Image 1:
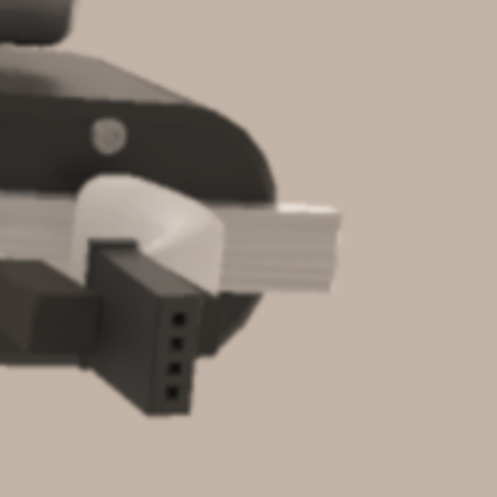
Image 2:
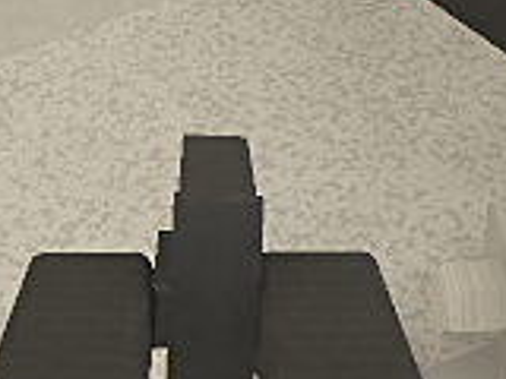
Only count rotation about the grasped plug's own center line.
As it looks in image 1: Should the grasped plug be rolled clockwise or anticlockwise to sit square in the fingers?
clockwise

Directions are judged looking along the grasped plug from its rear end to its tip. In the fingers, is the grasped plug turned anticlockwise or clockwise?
clockwise

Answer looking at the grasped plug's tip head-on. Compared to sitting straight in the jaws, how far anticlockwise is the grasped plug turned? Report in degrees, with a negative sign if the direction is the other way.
3

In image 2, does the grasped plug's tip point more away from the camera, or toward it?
away
